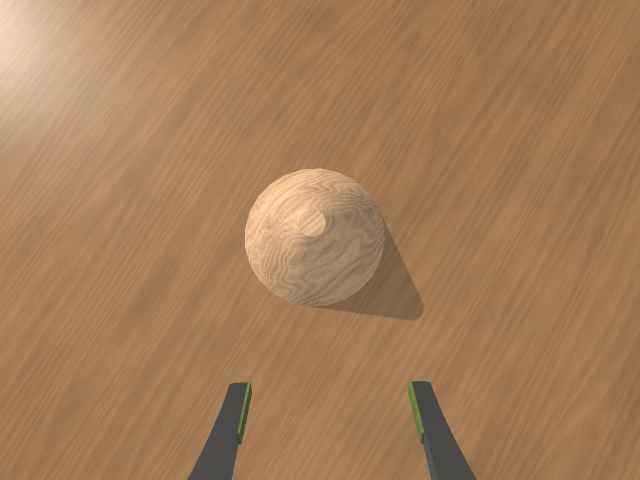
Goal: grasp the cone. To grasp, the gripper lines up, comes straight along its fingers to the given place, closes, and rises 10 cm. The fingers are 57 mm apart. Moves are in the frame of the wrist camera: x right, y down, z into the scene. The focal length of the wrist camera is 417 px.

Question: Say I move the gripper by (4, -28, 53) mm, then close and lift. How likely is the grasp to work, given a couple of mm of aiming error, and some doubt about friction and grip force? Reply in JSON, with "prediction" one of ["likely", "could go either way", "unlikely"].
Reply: {"prediction": "unlikely"}

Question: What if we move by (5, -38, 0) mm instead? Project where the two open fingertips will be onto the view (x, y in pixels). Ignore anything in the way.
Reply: (266, 282) and (423, 280)

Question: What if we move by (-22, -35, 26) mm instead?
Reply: (210, 283) and (343, 282)

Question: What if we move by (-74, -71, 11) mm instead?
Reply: (67, 196) and (212, 194)

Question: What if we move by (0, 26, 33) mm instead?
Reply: (263, 420) and (392, 419)

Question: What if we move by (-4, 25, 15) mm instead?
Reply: (248, 434) and (390, 433)
